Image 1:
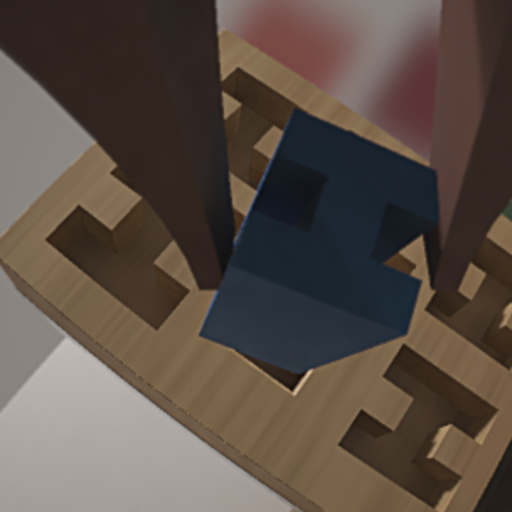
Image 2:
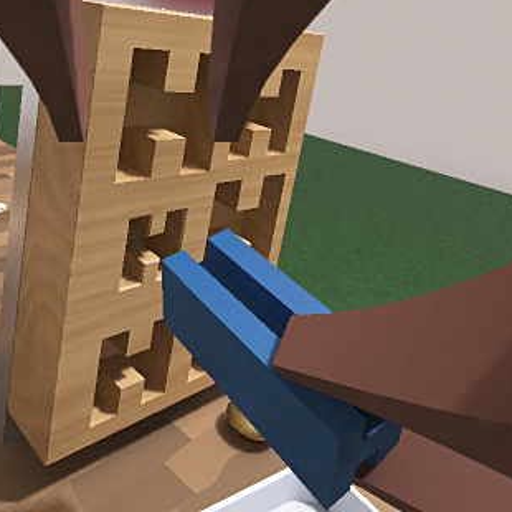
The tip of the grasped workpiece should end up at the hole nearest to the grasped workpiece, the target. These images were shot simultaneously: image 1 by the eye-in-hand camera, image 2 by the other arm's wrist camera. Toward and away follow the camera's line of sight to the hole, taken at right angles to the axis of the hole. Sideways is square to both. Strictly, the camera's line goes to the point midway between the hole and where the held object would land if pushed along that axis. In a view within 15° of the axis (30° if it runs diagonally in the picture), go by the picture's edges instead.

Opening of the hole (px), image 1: [281, 328]
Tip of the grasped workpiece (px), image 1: [266, 306]
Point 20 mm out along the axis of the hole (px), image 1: [291, 310]
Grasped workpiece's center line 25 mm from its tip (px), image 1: [284, 286]
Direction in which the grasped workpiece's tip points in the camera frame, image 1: [-0.27, 0.26, 0.93]
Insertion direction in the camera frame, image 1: [-0.22, 0.39, 0.90]
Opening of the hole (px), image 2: [154, 248]
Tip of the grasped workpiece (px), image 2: [195, 275]
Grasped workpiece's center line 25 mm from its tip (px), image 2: [240, 318]
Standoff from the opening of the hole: 32.5 mm
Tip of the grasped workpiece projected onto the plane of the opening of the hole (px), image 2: [142, 239]
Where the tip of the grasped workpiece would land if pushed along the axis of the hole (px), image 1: [255, 337]

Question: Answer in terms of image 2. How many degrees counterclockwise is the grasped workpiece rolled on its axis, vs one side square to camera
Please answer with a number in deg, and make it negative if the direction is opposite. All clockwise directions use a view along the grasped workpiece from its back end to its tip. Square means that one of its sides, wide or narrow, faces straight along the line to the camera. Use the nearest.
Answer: -33

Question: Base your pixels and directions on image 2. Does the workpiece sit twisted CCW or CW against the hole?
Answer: It sits twisted 17° CCW.

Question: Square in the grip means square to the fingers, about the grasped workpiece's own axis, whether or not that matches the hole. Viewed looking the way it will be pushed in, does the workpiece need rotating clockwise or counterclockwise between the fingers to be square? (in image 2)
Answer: counterclockwise

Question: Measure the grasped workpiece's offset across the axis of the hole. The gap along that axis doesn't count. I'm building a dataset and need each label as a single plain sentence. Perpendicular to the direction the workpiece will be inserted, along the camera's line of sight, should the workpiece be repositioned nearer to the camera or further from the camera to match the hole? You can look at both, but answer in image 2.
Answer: It should be repositioned further from the camera.

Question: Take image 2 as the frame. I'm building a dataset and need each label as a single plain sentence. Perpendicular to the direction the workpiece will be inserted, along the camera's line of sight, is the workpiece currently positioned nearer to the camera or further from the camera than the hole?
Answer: It is positioned nearer to the camera.

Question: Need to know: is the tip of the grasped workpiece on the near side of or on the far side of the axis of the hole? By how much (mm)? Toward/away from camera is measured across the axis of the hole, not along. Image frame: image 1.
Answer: 6.5 mm to the near side

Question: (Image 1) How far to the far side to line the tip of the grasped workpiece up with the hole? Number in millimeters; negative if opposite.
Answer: +6.5

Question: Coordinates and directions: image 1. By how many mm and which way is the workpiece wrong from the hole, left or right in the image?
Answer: 7.1 mm left

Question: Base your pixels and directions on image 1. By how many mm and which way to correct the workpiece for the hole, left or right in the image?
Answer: 7.1 mm right
